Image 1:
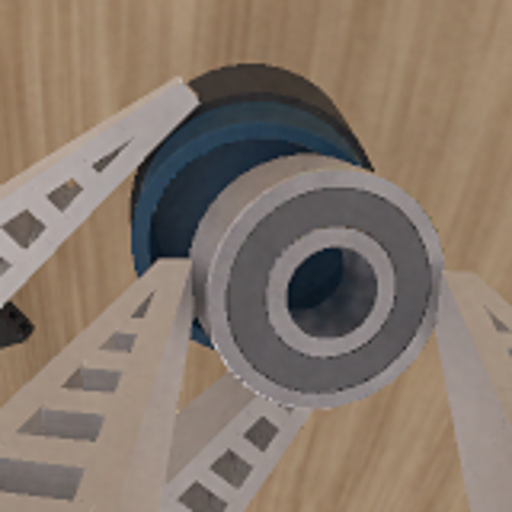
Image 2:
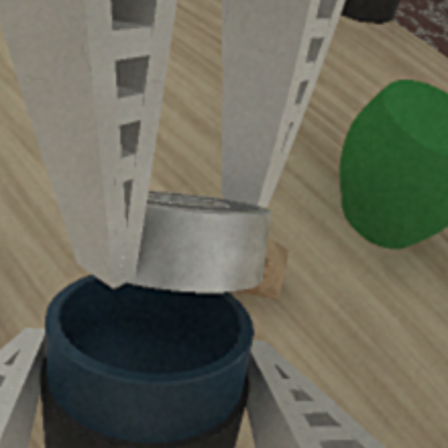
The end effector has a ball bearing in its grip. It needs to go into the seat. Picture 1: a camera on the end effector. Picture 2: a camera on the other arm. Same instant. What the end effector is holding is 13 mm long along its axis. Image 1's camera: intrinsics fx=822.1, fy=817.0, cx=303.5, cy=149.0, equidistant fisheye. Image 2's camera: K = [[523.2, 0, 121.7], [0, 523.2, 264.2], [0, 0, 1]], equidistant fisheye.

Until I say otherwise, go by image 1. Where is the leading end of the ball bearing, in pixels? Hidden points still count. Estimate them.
[302, 268]
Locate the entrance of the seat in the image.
[260, 247]
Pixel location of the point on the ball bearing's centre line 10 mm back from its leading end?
[326, 288]
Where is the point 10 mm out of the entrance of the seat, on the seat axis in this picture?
[264, 274]
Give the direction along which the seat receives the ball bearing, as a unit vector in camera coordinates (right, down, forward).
[-0.10, -0.28, 0.96]
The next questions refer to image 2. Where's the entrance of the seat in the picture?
[150, 315]
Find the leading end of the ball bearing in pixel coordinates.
[173, 267]
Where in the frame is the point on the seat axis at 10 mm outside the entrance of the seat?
[154, 267]
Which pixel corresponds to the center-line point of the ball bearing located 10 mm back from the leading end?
[179, 213]
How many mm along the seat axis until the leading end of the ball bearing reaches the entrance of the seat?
8.2 mm
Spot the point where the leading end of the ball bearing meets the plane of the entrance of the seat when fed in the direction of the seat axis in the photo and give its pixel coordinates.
[170, 304]
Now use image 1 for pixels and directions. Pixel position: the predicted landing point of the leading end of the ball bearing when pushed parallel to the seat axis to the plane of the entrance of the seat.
[296, 246]
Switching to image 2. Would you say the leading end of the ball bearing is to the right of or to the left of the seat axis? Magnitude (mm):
3.5 mm right
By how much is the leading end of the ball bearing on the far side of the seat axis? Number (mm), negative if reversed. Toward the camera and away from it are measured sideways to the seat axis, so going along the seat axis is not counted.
4.3
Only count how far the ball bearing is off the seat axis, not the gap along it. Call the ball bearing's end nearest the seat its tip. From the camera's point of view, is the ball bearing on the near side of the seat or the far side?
The far side.
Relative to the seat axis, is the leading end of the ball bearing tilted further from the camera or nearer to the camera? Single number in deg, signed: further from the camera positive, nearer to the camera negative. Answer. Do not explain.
-15
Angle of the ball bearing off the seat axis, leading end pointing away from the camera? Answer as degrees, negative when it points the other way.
-15
